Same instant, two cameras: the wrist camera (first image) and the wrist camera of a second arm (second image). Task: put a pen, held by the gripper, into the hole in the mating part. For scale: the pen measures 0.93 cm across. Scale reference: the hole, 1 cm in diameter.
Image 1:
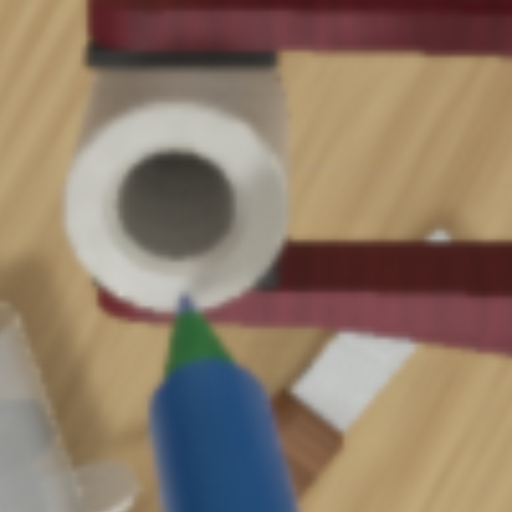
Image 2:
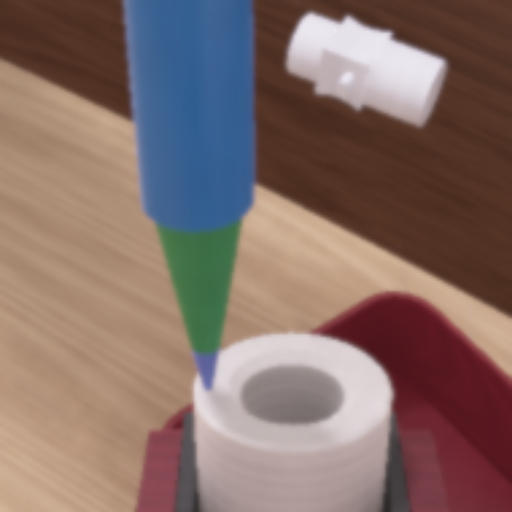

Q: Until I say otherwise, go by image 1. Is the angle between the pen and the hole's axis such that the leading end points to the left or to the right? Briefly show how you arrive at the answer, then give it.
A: Leading end at (183, 298)
30 mm back along its center line: (221, 472)
If it were straight, that would be at (166, 472)
The difference has a component of 54.5 px to the right
At about 14.02 px/mm, that's 54.5 / 14.02 = 3.9 mm
Its back end leans asin(3.9 / 30) = 7° that way, so its leading end points to the left
=> left

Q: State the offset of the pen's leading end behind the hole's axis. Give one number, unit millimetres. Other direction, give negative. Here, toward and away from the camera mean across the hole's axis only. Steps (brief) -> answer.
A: Image 1: leading end at (183, 298), hole at (175, 210)
Image 2: leading end at (208, 387), hole at (292, 385)
Let g be the gap along the axis, d the offset away from image 1's camera, and s the offset to the right in image 1
s ≈ 1.4 mm
In image 1 it looks 7.3 mm out along the axis: 0.38 g + 0.93 d - 0.01 s = 7.3
In image 2 it looks -0.3 mm out along the axis: 0.81 g + 0.05 d - 0.59 s = -0.3
Solving: g = 0.2 mm, d = 7.8 mm
=> 7.8
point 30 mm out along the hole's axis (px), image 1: (156, 371)
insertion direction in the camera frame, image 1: [0.01, -0.57, 0.82]
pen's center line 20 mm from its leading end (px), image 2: (198, 209)
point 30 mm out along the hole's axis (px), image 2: (297, 82)
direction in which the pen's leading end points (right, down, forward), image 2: [0.00, 0.73, 0.69]
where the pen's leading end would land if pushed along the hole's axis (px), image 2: (208, 388)
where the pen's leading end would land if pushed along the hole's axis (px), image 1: (183, 297)

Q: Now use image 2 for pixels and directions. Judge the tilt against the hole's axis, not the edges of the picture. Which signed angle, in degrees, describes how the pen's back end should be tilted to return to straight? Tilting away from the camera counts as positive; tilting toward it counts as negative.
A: +7°

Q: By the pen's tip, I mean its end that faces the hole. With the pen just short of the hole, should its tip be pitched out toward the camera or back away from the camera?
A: Out toward the camera
